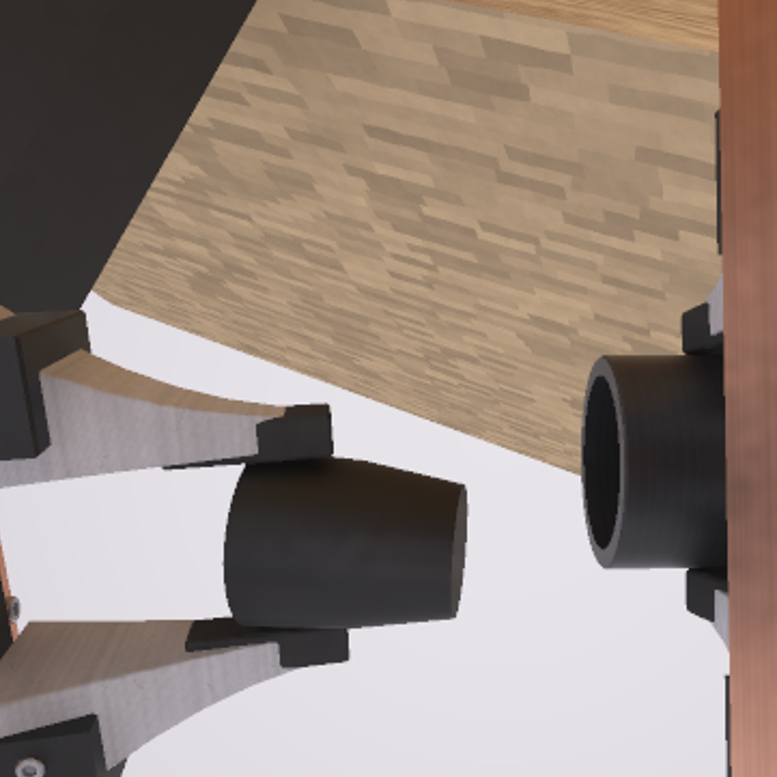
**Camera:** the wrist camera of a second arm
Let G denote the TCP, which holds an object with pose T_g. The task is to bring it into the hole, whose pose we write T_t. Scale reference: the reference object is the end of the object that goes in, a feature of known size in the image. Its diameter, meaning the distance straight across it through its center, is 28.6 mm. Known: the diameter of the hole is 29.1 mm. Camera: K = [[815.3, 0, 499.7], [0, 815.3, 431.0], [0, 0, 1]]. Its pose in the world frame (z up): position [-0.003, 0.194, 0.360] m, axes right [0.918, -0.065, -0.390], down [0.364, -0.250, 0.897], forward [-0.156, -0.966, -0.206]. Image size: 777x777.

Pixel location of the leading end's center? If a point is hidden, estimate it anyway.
(459,550)
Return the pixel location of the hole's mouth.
(599,461)
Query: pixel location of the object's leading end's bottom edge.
(455,618)
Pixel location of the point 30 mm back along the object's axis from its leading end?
(286,538)
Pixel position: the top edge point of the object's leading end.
(464,484)
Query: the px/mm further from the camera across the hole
1.3
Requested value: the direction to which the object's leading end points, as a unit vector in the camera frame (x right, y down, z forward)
[1.00, 0.06, -0.06]
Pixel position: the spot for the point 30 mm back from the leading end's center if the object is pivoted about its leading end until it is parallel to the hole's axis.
(279,554)
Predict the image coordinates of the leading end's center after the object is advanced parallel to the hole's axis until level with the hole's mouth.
(595,548)
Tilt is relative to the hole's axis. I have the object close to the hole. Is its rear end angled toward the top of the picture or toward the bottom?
Top
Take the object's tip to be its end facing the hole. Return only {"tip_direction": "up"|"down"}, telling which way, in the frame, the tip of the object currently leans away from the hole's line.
{"tip_direction": "down"}
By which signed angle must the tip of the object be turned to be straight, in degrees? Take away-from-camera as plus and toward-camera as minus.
+8°
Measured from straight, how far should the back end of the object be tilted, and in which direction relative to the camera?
8°, toward the camera
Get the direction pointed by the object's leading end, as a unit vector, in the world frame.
[0.95, -0.02, -0.32]
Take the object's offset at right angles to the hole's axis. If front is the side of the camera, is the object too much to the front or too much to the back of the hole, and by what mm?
Too much to the back, 5.4 mm.
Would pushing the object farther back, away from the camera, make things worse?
Yes
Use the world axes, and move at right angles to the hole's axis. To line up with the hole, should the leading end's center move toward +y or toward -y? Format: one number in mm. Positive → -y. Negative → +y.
-7.6
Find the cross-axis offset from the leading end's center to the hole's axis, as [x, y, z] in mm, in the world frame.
[-4.6, 7.6, -12.8]
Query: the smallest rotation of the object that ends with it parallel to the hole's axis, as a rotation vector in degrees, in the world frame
[-2, 6, -7]
